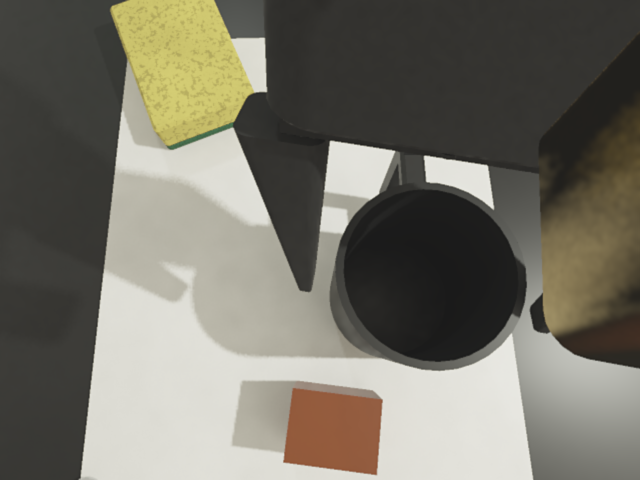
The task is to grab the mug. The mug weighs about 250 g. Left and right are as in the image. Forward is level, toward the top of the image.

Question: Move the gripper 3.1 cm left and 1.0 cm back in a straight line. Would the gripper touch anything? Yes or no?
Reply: Yes
